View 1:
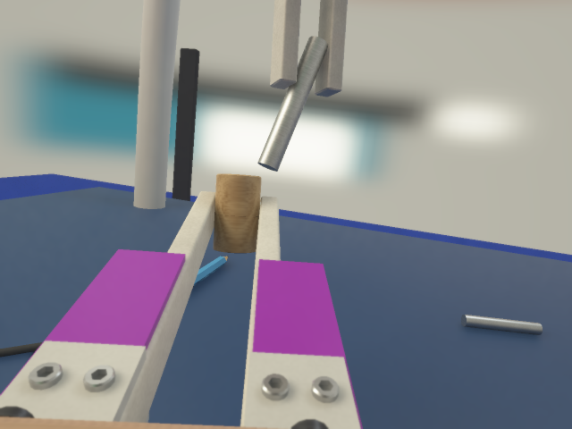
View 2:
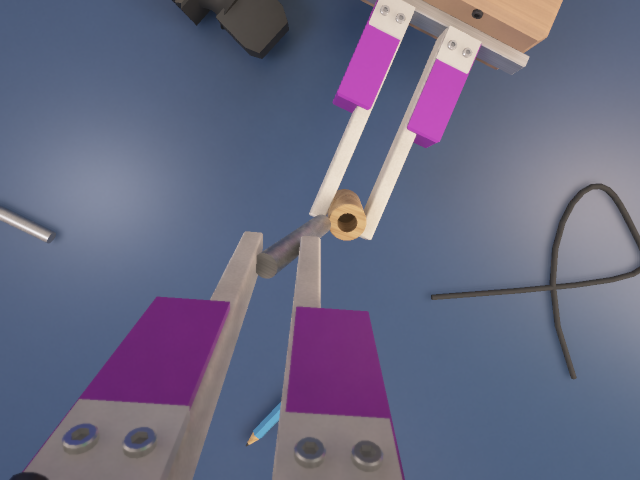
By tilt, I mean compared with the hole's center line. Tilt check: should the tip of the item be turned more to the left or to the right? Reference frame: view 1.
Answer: right

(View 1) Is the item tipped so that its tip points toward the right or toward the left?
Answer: Its tip points toward the left.

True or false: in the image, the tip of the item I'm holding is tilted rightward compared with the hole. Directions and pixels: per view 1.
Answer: False

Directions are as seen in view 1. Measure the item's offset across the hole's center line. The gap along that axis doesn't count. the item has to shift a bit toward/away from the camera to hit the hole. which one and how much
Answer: toward, 3.8 mm

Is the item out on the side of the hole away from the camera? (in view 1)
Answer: Yes

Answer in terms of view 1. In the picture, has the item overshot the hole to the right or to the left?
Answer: It has overshot to the right.

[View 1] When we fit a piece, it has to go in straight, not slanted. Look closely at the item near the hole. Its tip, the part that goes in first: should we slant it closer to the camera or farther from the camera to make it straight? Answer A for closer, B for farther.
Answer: B

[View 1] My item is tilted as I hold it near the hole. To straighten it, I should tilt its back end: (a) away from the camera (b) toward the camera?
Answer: b
